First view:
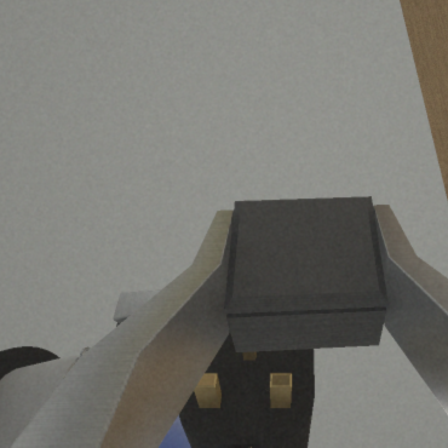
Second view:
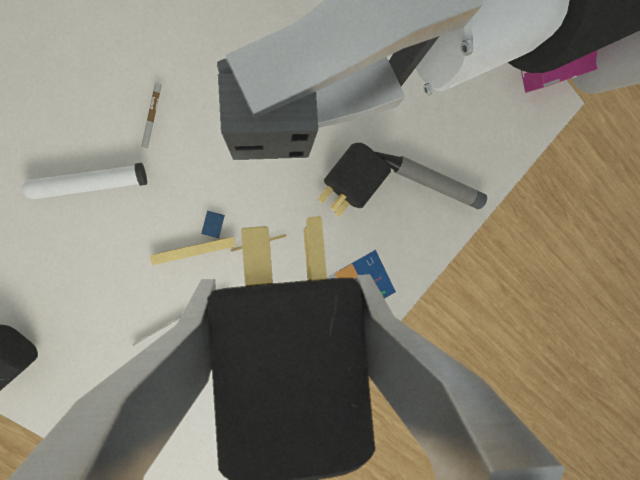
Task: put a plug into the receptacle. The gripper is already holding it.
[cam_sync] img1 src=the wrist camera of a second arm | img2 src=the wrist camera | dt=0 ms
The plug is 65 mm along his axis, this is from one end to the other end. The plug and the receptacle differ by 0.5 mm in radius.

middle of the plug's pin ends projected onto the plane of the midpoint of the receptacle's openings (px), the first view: (235, 301)
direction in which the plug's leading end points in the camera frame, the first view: [0.07, -0.72, -0.69]
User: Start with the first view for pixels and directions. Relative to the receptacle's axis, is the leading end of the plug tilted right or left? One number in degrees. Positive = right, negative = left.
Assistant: 3
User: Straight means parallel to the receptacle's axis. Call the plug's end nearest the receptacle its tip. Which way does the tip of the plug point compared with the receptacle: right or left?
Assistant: Right
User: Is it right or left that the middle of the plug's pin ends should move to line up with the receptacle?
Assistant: right
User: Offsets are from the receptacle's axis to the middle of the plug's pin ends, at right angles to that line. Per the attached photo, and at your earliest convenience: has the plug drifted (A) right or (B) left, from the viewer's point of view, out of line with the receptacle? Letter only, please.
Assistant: B
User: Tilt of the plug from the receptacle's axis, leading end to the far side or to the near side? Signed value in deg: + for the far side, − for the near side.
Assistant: 1
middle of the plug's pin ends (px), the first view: (246, 348)
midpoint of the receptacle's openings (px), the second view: (270, 147)
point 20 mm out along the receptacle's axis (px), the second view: (274, 204)
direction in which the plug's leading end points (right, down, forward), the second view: [-0.09, -0.99, 0.08]
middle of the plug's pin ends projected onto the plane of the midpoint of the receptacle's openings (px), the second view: (274, 131)
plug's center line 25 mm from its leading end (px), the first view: (249, 380)
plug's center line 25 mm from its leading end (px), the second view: (286, 308)
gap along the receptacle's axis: 29 mm
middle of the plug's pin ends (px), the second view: (280, 225)
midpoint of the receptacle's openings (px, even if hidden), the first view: (306, 294)
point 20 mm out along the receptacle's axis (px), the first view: (307, 328)
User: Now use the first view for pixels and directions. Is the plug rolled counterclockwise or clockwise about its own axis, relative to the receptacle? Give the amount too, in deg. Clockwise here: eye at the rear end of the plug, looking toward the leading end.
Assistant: 2 deg counterclockwise
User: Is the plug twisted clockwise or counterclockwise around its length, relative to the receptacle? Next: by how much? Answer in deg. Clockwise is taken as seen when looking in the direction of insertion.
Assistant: 2 deg counterclockwise
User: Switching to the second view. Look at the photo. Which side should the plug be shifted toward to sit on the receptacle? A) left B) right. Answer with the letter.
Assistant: A
